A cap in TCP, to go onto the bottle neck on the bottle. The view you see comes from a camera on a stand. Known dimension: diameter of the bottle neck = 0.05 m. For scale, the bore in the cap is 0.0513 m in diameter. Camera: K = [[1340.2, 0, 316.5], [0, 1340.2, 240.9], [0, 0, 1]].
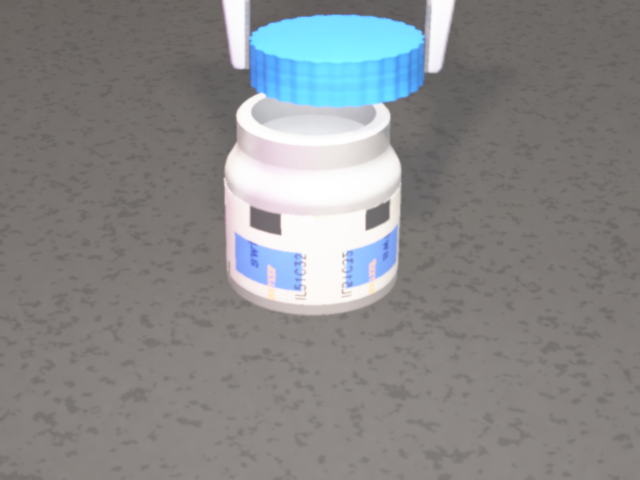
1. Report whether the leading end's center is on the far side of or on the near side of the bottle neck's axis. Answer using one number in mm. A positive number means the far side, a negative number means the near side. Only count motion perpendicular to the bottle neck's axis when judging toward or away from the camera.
-0.2
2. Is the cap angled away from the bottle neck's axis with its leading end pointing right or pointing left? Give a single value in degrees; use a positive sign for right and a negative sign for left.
+1.1
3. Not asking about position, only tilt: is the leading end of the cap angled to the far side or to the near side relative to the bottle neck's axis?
near side
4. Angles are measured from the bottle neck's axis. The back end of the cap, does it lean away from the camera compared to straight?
Yes
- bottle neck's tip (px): (313, 111)
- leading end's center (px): (336, 79)
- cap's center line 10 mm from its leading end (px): (336, 49)
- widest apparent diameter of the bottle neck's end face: 147 px
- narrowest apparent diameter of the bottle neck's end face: 55 px
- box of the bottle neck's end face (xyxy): [239, 85, 387, 140]
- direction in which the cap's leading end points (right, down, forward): [0.01, 0.91, 0.41]
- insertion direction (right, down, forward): [-0.01, 0.89, 0.46]
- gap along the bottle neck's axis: 11.2 mm
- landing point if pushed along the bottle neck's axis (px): (336, 112)
